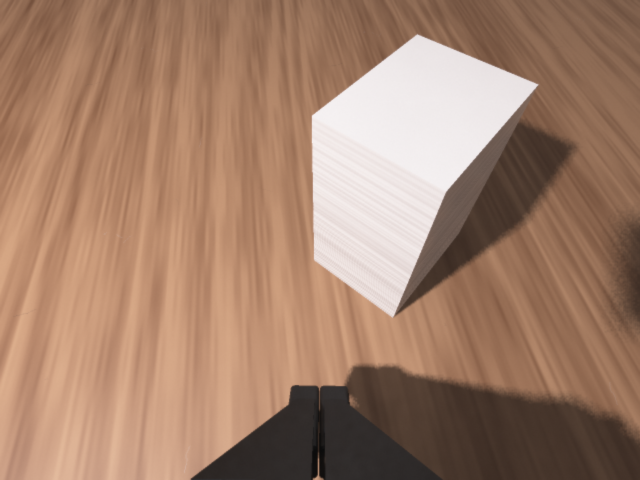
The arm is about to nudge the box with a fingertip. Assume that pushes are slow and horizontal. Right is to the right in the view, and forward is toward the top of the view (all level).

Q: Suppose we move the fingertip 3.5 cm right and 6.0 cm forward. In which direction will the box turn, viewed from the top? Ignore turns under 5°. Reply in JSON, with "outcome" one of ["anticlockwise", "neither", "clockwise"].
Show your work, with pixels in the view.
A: The push goes from (319, 398) to (402, 248).
In the view, it goes mostly up.
The center of mass is at (403, 189). Projected to the push's height, it's at (398, 208).
The push's line passes right of the center of mass.
Pushing up, right of the center of mass, turns it counterclockwise.
Answer: {"outcome": "anticlockwise"}
